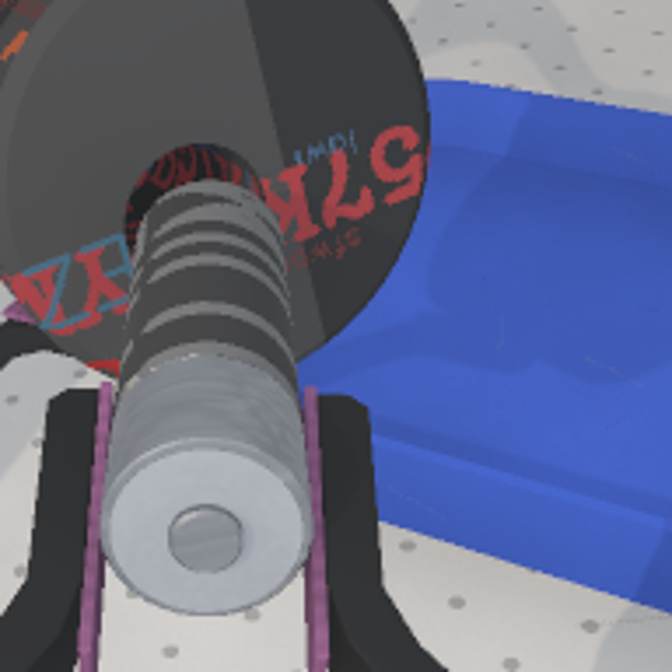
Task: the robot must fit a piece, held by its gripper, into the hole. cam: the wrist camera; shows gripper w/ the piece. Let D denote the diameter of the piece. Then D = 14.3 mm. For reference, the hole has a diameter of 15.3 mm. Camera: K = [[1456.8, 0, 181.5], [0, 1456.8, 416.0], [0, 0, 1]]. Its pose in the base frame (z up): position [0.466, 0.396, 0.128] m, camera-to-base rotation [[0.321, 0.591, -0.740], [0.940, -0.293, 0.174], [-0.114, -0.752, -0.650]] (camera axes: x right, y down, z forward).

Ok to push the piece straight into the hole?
Not yet. Tilt the piece's tail end 22° right and 5° up in the image, pivoting on its tip. Move the piece 1 mm right and 1 mm up in the image. Then push it straight in.

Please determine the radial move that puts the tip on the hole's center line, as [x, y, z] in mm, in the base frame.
[-0.3, 1.5, 0.8]

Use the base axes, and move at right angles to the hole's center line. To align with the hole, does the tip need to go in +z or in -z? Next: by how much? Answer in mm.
1 mm +z

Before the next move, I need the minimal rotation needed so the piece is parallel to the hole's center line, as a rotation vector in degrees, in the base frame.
[-5, -1, 22]

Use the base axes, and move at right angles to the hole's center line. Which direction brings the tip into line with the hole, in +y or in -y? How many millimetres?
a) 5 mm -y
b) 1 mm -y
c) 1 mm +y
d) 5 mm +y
c
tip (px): (209, 249)
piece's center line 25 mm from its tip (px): (208, 365)
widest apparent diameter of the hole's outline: 153 px
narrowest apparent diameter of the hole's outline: 136 px
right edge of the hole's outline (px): (266, 211)
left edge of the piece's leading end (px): (135, 246)
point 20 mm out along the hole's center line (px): (277, 276)
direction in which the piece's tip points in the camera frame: [0.02, -0.48, 0.88]
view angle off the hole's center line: 26°
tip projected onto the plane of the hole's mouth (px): (184, 230)
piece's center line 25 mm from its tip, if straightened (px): (321, 333)
